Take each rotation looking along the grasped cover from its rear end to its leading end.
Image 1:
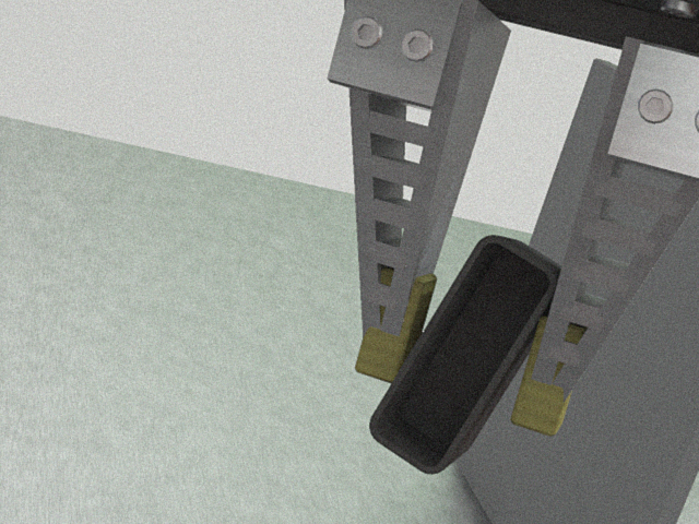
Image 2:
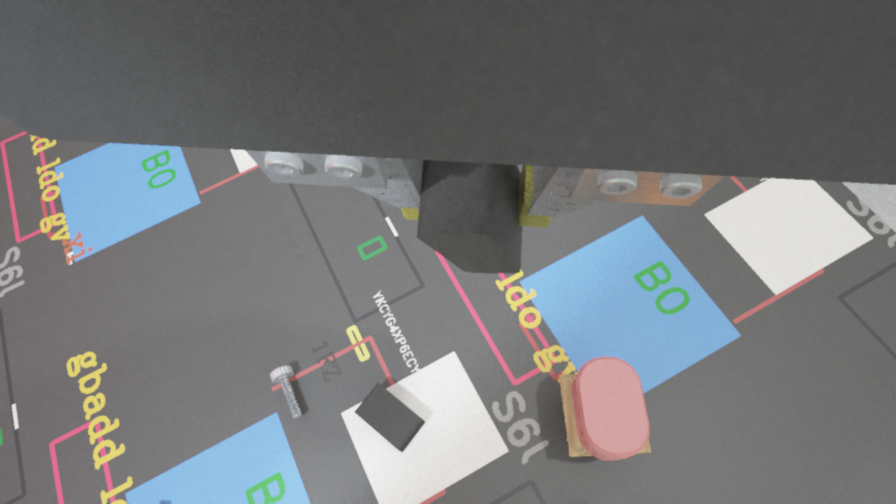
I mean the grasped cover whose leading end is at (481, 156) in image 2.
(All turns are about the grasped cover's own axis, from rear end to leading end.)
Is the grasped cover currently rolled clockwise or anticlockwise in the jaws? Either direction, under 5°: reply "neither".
anticlockwise
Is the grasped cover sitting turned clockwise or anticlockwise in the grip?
anticlockwise
